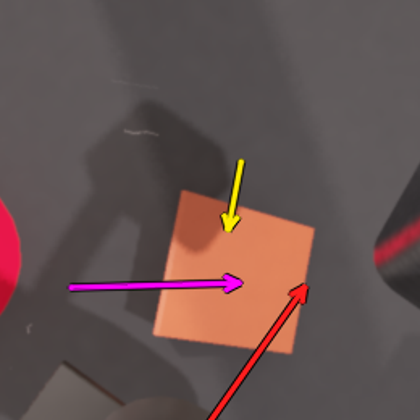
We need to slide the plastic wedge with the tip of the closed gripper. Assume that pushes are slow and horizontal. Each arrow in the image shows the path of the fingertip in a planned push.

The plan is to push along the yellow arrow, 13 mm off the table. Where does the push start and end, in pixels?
From (241, 161) to (228, 229)

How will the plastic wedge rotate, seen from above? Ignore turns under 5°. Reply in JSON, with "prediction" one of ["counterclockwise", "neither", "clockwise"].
{"prediction": "neither"}
